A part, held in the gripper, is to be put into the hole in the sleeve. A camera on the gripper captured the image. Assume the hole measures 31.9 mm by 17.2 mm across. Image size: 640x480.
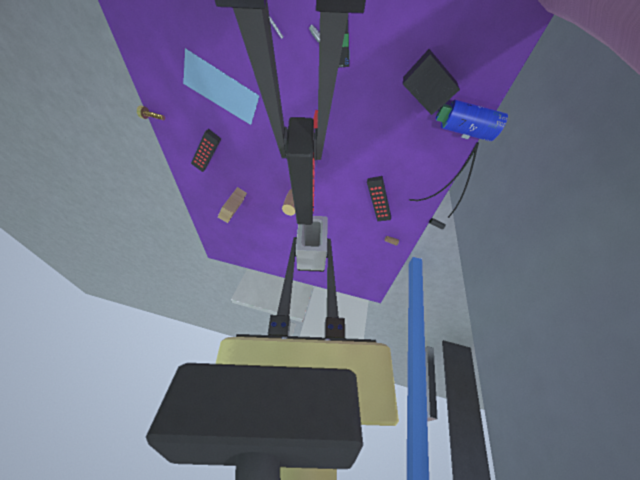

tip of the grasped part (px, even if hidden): (305, 211)
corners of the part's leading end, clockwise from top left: (299, 198), (312, 199), (311, 224), (297, 223)
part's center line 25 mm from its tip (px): (304, 199)
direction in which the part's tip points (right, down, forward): [-0.03, 0.34, 0.94]
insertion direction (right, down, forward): [-0.04, 0.58, 0.81]
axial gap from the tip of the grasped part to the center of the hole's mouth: 12.0 mm
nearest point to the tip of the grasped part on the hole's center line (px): (312, 224)
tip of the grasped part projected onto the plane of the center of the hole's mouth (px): (305, 218)
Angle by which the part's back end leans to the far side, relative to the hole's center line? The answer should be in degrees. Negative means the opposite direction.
-16
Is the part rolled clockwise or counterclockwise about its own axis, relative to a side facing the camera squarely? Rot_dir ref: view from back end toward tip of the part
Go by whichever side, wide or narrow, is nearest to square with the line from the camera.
clockwise
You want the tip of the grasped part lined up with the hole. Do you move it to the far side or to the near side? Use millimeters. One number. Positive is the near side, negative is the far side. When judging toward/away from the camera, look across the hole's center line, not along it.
17.7
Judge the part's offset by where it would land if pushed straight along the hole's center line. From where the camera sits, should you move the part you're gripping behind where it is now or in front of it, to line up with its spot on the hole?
In front
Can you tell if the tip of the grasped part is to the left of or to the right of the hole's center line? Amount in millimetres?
7.4 mm left
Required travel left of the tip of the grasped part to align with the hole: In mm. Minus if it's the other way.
-7.4
